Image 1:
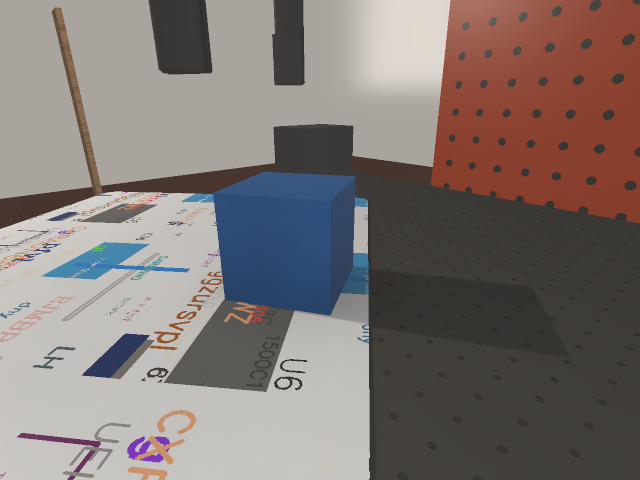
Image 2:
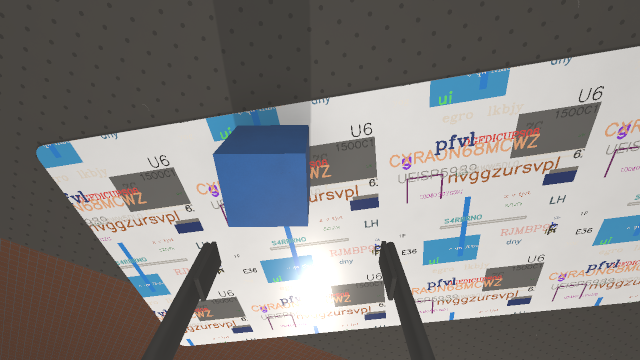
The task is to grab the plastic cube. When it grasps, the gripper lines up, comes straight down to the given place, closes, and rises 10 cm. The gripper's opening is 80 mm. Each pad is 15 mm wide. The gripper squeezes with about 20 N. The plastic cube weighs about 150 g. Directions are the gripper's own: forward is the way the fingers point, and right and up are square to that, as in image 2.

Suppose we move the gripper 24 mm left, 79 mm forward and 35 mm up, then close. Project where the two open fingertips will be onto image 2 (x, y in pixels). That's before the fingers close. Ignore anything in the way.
[212, 132] and [327, 131]

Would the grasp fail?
No

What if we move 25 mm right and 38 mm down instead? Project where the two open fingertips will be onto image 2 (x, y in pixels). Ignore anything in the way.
[276, 301] and [417, 300]

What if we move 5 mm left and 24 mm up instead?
[198, 212] and [374, 211]

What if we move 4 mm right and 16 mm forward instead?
[235, 231] and [380, 230]

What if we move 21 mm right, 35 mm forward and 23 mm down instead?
[274, 239] and [396, 238]
